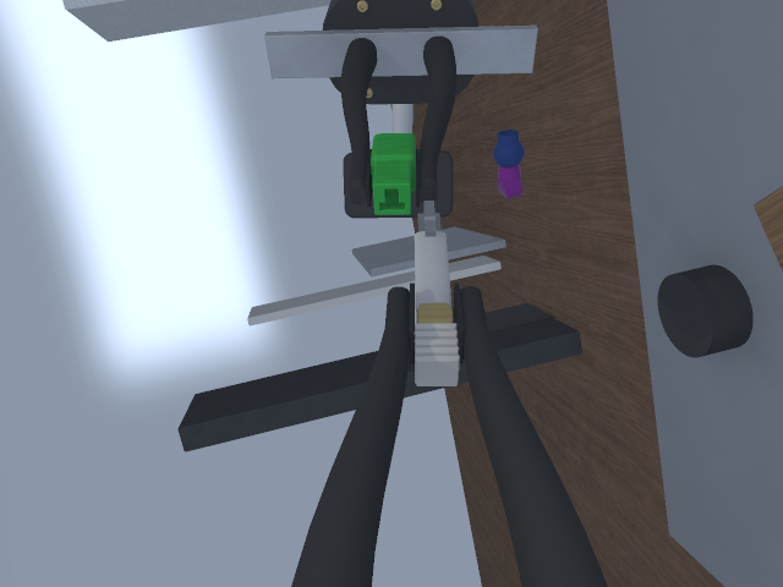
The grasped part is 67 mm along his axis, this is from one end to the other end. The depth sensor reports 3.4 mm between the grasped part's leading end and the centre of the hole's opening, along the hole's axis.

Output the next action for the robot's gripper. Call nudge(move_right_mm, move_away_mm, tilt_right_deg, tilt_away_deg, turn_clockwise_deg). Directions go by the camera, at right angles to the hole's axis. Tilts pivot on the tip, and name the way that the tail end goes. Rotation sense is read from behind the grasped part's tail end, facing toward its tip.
nudge(-11.7, -0.9, -1, 0, 0)
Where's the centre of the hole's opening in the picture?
(392, 200)
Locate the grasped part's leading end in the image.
(428, 209)
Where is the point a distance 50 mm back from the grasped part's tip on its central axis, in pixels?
(434, 322)
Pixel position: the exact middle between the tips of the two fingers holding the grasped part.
(434, 298)
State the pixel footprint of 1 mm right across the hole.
3.1
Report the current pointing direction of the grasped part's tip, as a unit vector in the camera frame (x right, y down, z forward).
[0.02, -0.67, 0.74]
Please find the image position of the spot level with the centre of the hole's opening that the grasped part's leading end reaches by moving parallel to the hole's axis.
(428, 203)
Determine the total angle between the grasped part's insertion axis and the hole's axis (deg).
1 degree
